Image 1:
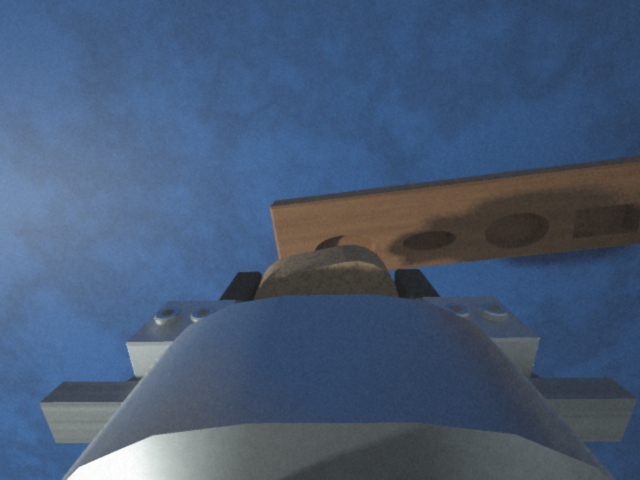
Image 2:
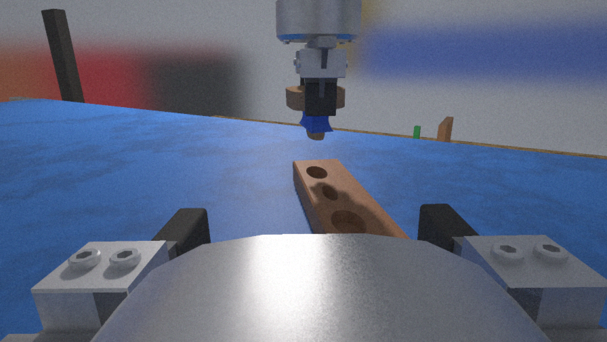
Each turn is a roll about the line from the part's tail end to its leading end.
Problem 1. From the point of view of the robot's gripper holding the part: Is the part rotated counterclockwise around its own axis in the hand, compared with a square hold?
yes
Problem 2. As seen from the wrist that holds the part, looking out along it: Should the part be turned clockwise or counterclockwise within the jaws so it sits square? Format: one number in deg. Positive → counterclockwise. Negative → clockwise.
-11
